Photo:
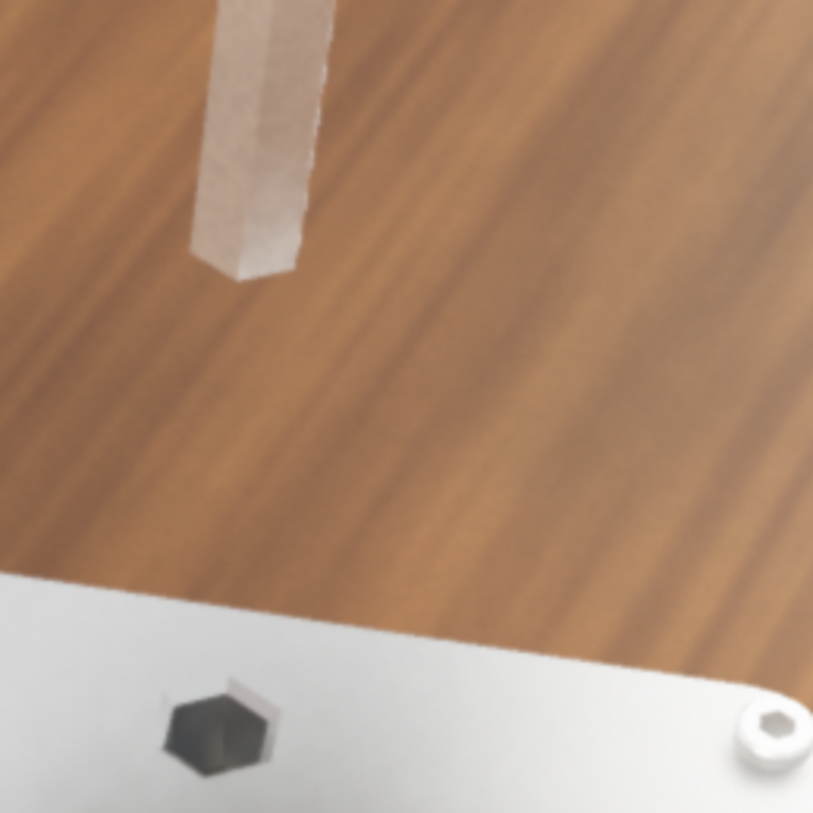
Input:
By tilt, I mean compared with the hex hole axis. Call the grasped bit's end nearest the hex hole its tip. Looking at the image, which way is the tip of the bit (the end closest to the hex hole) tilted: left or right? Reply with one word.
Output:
left

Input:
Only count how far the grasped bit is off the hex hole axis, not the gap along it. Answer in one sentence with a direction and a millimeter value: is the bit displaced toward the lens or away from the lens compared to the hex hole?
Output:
It is displaced 0.7 mm away from the lens.

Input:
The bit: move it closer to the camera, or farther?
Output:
Closer
